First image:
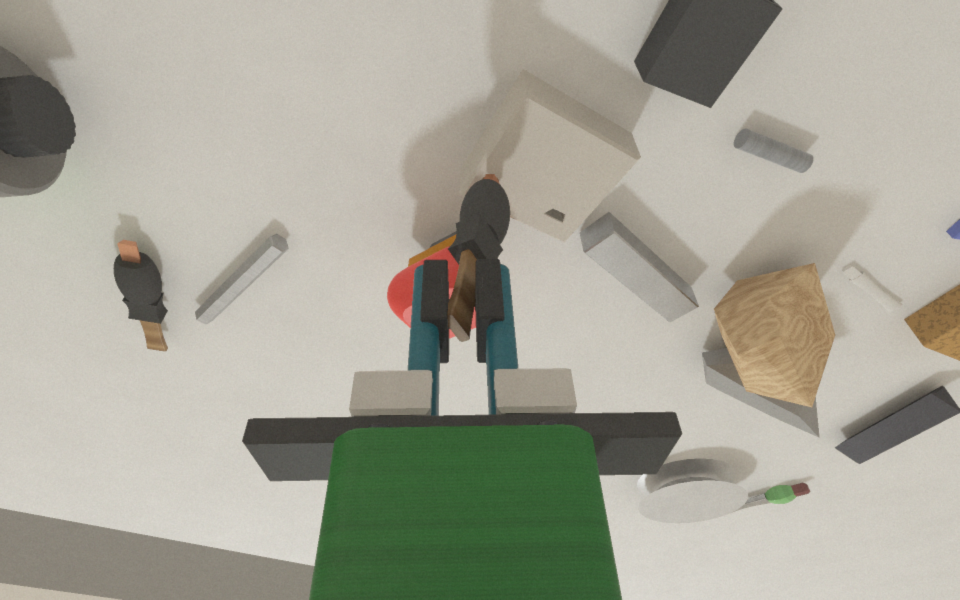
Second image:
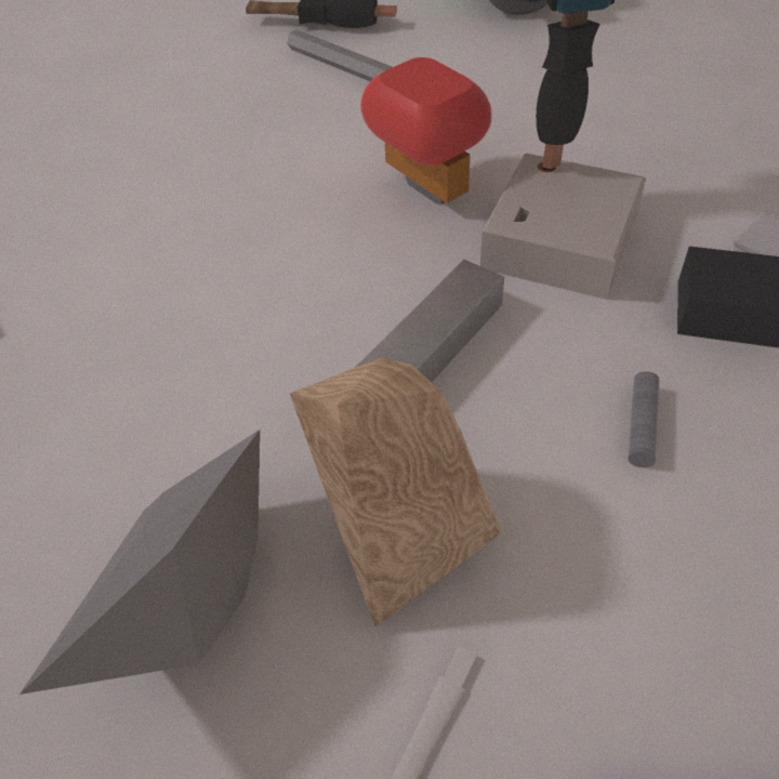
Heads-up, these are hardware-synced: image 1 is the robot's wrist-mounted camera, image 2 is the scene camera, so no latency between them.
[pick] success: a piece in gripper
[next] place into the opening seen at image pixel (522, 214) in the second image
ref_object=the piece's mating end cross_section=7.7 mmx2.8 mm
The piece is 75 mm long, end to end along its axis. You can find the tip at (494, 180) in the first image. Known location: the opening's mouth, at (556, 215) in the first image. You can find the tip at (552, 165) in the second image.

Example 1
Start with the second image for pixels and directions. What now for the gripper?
Tilt the piece's rear end 10° closer to the camera, pivoting on its tip. Twist it 30° counterclockwise, as seen from its rear end. Shift the piece 8.3 mm left and 27.9 mm closer to the camera. Then push it straight in.
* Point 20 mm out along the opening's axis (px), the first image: (562, 249)
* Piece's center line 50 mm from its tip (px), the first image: (471, 267)
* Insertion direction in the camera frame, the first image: [0.01, -0.74, 0.67]
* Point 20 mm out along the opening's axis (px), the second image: (527, 163)
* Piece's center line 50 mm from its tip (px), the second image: (575, 16)
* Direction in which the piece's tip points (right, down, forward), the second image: [-0.02, 0.76, 0.65]
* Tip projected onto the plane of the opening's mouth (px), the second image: (552, 168)
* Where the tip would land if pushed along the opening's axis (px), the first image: (494, 178)
